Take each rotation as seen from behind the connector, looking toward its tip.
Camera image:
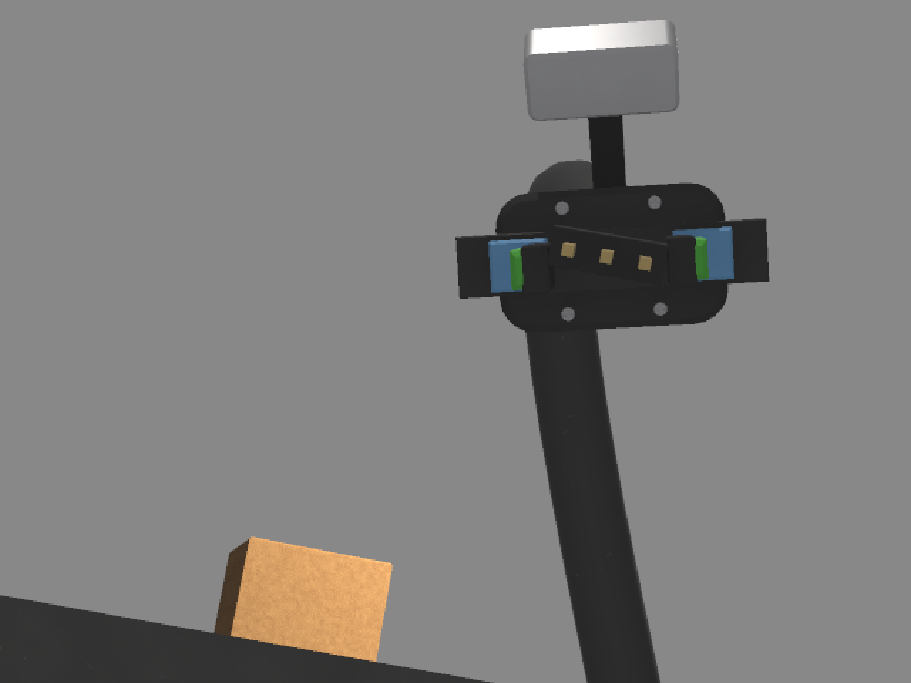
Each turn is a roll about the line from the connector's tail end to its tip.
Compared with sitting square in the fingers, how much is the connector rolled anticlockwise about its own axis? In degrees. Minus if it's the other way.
13
